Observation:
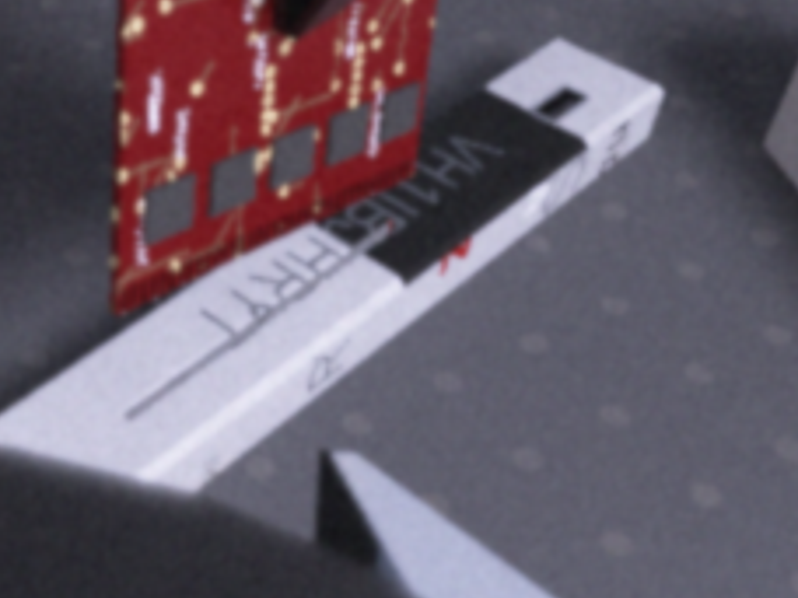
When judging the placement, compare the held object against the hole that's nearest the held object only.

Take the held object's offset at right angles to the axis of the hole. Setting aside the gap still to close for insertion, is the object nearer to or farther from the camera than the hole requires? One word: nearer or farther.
nearer
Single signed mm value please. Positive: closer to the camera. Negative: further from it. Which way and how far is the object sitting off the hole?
13
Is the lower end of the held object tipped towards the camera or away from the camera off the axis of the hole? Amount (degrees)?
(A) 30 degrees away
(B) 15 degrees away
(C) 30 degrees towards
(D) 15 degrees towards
D
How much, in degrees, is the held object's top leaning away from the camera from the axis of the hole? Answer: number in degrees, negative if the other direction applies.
15
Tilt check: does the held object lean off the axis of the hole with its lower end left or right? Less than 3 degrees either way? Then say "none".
Right
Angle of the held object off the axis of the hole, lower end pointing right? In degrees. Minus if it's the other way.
4
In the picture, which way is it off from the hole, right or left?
left
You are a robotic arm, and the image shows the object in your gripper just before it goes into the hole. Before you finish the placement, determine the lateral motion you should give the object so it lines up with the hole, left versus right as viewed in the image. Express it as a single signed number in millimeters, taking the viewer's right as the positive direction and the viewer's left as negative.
+1 mm
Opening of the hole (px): [270, 311]
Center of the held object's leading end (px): [275, 238]
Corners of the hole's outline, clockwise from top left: [126, 409], [389, 221], [397, 226], [134, 415]
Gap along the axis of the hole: 28 mm
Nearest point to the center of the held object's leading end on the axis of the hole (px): [291, 188]
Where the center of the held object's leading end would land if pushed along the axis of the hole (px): [255, 362]
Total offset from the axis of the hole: 13 mm
